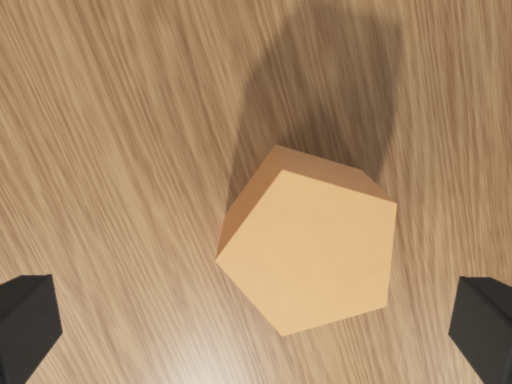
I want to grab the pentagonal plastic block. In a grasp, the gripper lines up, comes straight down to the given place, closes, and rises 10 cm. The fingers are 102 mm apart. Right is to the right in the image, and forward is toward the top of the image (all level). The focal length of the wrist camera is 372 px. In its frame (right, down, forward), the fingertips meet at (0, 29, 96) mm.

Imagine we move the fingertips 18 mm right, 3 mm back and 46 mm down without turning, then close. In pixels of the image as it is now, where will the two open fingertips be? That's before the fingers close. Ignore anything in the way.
(168, 238) and (437, 239)

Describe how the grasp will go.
It's held firmly, and lifts cleanly.

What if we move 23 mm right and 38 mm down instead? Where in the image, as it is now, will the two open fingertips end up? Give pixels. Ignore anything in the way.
(176, 240) and (463, 241)

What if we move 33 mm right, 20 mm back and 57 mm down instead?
(213, 263) and (456, 264)
